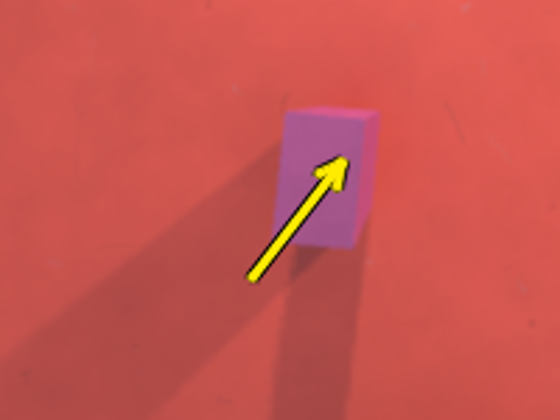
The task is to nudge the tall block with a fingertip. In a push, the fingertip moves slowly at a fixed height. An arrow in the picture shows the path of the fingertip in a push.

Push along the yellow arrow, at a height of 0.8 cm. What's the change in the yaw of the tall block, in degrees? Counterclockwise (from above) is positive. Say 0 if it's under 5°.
0
